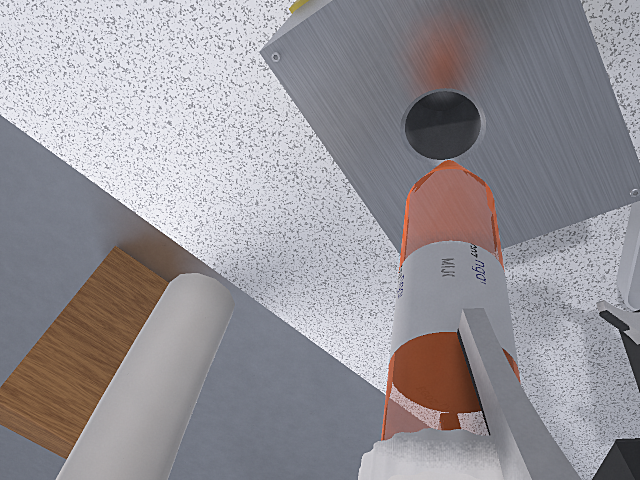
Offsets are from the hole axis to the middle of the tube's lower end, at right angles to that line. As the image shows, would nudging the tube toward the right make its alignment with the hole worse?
Yes
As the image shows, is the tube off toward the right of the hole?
Yes
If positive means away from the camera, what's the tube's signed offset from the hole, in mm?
-1 mm
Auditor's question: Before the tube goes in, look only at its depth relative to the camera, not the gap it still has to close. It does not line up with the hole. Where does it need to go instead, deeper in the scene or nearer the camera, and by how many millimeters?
Deeper in the scene, 1 mm
